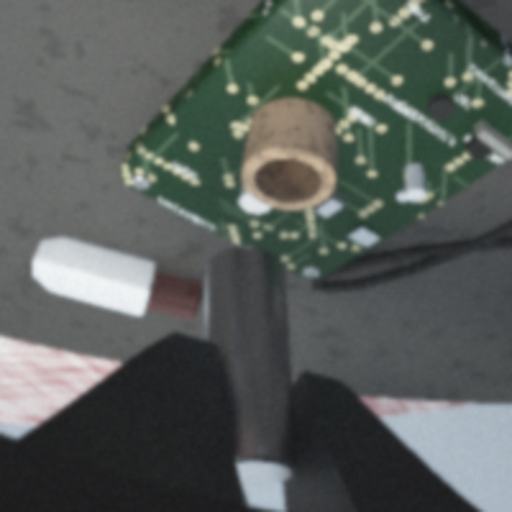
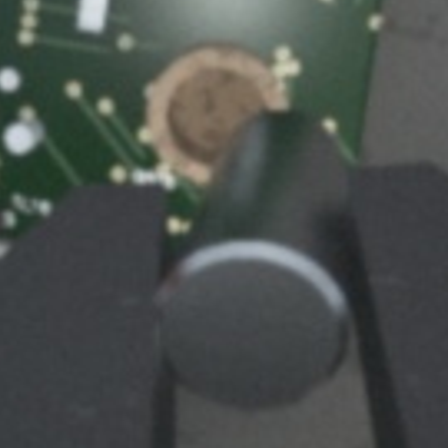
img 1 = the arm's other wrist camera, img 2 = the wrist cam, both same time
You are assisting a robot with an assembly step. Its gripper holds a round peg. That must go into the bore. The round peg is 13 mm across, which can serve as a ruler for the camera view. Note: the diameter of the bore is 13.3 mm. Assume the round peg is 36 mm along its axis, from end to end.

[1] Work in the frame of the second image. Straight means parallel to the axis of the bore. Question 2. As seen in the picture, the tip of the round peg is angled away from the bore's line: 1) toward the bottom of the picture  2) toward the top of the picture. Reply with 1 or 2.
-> 2
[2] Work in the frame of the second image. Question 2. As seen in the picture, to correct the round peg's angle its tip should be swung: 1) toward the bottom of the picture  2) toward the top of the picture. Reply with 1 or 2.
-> 1
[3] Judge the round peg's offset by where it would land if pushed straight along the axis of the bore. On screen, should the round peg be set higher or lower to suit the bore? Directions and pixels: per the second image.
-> higher
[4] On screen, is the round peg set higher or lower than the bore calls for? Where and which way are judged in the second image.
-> lower
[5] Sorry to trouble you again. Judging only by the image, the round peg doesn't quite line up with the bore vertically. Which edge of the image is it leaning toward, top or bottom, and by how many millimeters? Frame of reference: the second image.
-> Bottom, 2 mm
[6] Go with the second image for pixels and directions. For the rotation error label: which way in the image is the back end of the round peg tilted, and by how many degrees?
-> Left, 6.7°
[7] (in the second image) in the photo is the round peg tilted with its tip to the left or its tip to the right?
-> right
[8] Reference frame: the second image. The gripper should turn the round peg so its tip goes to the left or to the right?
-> So the tip goes to the left.
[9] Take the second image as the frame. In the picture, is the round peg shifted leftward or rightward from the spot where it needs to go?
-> It's shifted rightward.
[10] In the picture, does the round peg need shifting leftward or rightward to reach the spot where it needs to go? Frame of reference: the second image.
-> It needs shifting leftward.
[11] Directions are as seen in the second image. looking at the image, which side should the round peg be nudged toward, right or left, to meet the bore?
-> left
